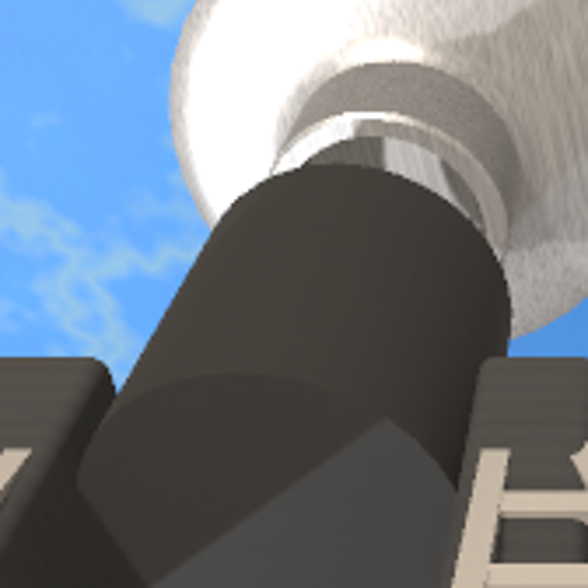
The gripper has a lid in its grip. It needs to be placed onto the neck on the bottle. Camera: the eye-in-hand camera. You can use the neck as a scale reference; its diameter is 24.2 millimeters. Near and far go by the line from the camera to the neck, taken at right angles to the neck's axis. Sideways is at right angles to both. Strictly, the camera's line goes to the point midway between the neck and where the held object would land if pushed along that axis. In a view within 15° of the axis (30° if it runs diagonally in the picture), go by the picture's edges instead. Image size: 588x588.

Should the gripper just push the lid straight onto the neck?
Yes. It's lined up and straight, so slide it straight on.
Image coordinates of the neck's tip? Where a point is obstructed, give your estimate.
[384, 231]
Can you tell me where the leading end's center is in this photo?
[358, 304]
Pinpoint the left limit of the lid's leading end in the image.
[205, 249]
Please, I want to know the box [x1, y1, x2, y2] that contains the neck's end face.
[264, 119, 502, 332]
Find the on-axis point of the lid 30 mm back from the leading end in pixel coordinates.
[278, 524]
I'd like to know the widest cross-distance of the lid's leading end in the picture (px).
316 px
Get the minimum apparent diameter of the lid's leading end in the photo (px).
257 px
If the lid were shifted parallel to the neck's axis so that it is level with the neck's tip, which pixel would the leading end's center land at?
[384, 230]
